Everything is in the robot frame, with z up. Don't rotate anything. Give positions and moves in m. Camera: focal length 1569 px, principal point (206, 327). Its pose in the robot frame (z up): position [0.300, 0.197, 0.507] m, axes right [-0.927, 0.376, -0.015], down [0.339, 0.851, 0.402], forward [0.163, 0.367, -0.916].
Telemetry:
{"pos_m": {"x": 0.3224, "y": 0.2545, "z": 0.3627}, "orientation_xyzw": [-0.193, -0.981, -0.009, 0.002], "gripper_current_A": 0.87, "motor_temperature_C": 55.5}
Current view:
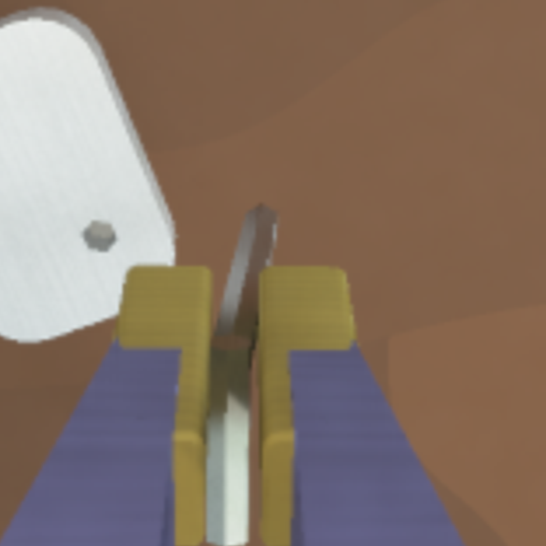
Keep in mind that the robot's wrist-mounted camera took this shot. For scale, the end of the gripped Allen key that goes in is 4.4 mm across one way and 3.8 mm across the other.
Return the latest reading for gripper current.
0.87 A

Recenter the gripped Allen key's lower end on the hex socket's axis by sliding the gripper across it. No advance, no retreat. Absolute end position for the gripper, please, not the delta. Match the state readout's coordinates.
{"x": 0.3437, "y": 0.2522, "z": 0.3627}
